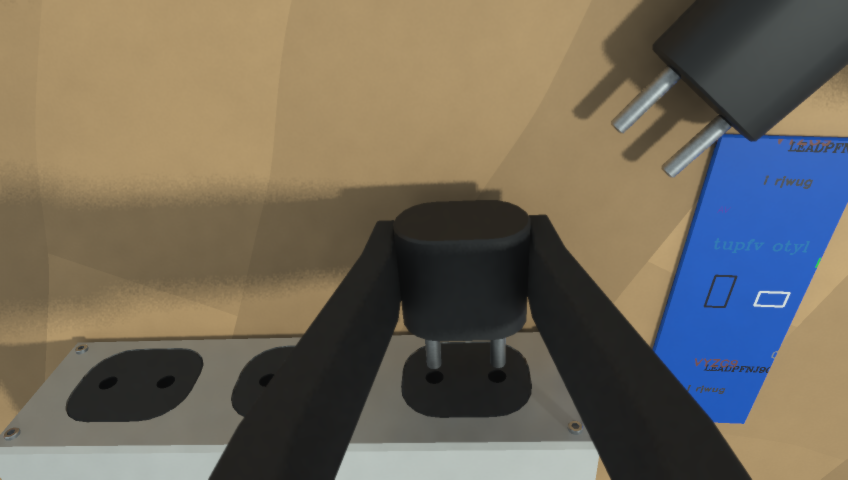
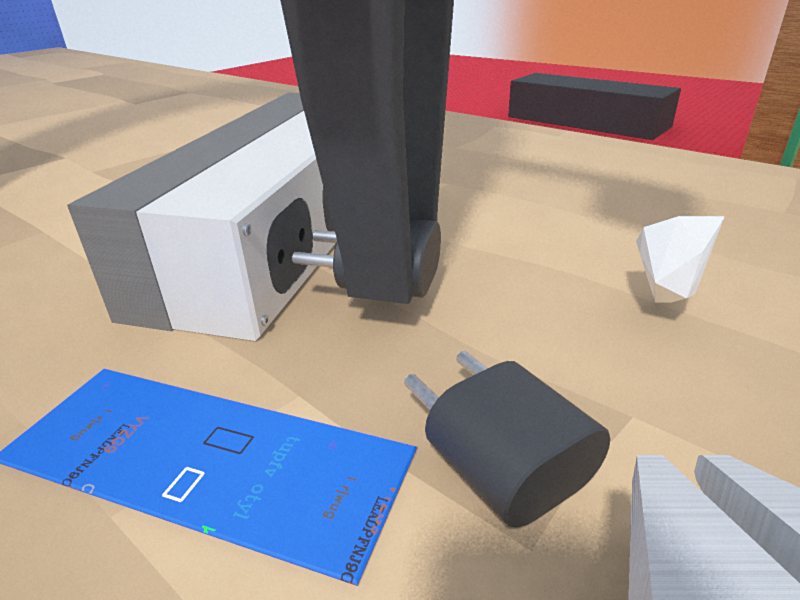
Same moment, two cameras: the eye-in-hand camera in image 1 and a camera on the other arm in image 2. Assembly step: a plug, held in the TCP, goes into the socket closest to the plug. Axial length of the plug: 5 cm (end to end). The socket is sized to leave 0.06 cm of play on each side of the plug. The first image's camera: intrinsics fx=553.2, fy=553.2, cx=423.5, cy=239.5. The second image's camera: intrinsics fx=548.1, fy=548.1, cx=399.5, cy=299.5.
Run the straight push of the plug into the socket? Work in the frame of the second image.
Yes. It's lined up and straight, so slide it straight in.
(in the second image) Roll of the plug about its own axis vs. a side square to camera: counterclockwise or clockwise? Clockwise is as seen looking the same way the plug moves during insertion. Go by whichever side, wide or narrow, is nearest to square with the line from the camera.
counterclockwise
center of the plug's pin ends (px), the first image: [466, 364]
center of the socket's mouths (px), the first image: [465, 376]
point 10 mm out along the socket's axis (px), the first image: [464, 352]
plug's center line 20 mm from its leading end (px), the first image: [464, 312]
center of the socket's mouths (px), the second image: [291, 245]
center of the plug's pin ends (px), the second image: [304, 246]
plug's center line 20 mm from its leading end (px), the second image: [353, 250]
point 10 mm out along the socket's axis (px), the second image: [316, 247]
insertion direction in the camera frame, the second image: [-0.96, -0.11, 0.24]
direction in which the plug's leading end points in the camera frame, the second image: [-0.96, -0.11, 0.24]
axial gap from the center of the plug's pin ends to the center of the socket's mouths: 5.3 mm
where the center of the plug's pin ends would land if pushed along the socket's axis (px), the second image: [291, 244]
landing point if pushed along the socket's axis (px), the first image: [466, 377]
